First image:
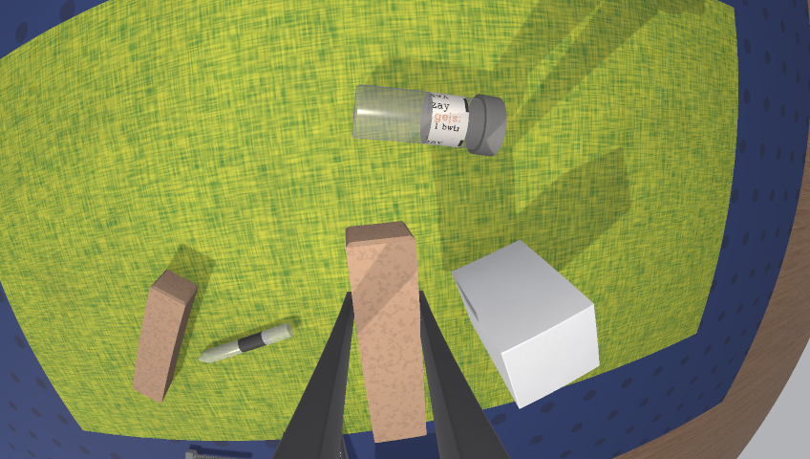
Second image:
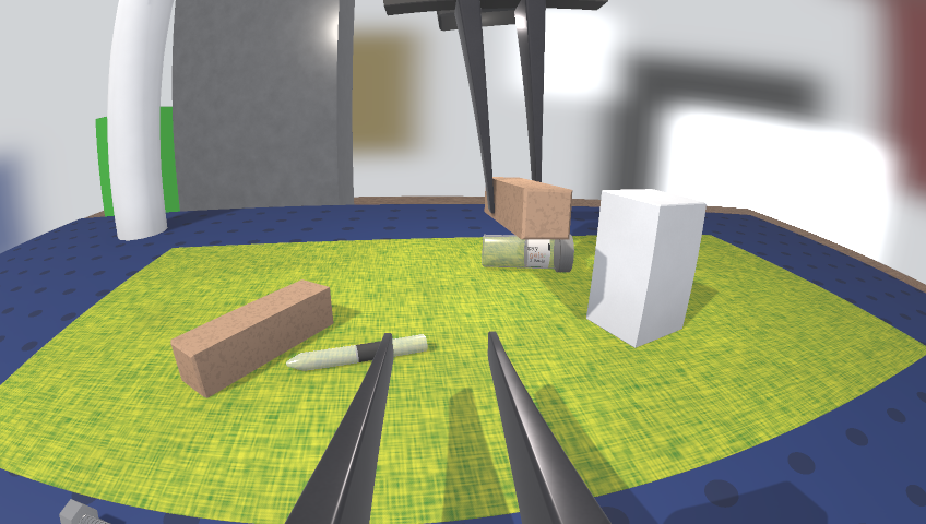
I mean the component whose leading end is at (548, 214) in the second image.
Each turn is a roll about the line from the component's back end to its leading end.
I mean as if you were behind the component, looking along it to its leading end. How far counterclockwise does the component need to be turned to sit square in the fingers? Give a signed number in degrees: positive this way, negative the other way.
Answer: -6

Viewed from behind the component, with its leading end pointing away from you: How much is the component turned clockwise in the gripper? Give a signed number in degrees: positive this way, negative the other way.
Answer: -6

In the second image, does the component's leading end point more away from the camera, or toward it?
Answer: toward

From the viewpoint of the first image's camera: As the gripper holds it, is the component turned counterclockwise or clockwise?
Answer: counterclockwise
